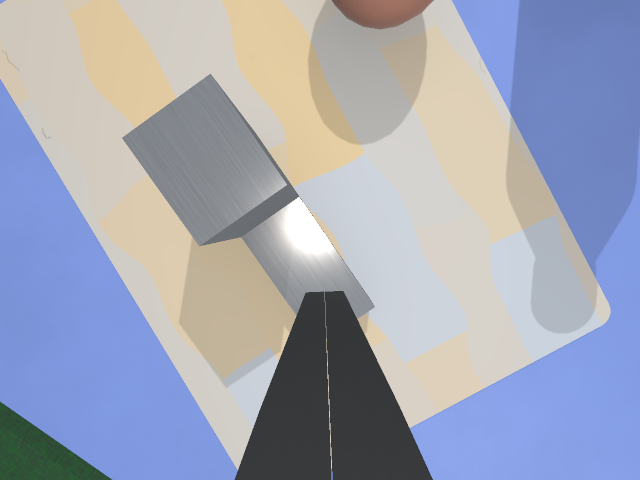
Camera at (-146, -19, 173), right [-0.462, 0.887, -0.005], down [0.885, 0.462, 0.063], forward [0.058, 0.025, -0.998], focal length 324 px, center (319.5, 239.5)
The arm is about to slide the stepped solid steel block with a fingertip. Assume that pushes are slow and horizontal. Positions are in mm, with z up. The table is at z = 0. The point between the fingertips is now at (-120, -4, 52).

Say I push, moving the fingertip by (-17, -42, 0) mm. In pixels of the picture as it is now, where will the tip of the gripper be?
(245, 207)

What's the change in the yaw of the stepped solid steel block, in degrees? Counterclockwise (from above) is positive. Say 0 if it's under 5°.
0

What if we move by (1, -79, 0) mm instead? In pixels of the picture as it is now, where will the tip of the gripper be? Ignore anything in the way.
(136, 205)

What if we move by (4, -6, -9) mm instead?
(306, 294)

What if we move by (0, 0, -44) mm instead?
(324, 278)

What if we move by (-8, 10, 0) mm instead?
(358, 292)

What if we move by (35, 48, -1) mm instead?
(391, 431)

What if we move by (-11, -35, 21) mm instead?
(240, 232)

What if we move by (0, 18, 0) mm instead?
(366, 320)

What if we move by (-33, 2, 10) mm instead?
(374, 225)
